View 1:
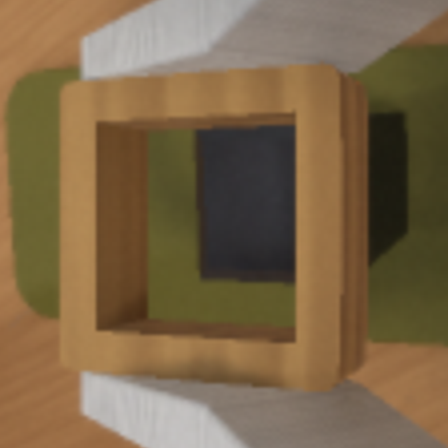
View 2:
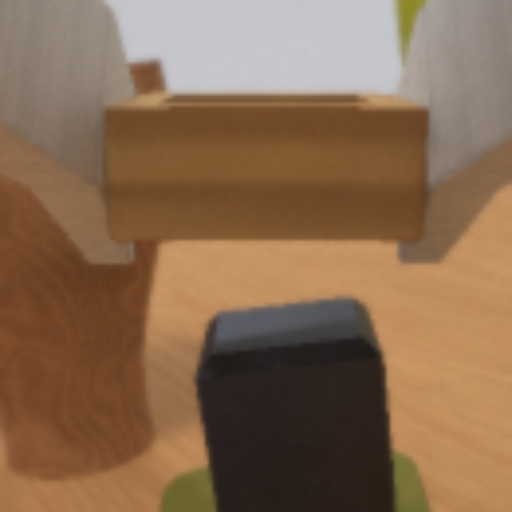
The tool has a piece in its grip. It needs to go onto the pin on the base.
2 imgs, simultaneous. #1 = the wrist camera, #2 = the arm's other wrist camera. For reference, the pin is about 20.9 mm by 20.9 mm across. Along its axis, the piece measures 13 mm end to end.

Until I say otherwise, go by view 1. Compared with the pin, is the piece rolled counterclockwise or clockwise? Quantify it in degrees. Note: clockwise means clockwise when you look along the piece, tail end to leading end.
Counterclockwise, 1 deg
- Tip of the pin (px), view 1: [265, 205]
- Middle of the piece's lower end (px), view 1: [235, 225]
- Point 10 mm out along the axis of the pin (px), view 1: [239, 215]
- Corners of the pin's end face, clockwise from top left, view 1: [202, 140], [325, 137], [328, 272], [206, 268]
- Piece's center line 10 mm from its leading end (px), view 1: [203, 226]
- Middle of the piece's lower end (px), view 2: [265, 213]
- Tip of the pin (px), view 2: [286, 323]
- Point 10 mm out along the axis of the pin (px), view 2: [276, 241]
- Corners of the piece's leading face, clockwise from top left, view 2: [144, 193], [385, 193], [427, 242], [105, 242]
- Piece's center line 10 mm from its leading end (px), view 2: [265, 126]
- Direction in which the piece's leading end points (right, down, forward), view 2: [0.00, 0.95, 0.32]
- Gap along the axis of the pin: 13.6 mm
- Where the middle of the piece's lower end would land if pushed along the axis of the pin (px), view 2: [279, 325]
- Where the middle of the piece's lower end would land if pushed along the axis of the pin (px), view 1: [271, 211]
